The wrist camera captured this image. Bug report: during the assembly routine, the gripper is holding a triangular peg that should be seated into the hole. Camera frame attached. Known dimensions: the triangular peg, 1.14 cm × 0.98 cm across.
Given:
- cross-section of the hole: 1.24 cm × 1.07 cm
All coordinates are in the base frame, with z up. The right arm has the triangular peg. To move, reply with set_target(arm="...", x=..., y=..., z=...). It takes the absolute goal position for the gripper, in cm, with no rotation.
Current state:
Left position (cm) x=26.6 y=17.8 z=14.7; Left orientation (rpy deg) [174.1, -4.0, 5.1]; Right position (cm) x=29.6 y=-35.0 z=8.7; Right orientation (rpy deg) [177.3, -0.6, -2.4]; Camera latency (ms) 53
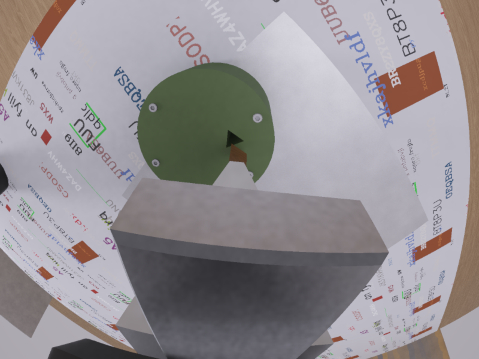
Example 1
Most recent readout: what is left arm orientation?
[174.1, -4.0, 5.1]
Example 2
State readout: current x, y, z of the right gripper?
x=29.6 y=-35.0 z=8.7
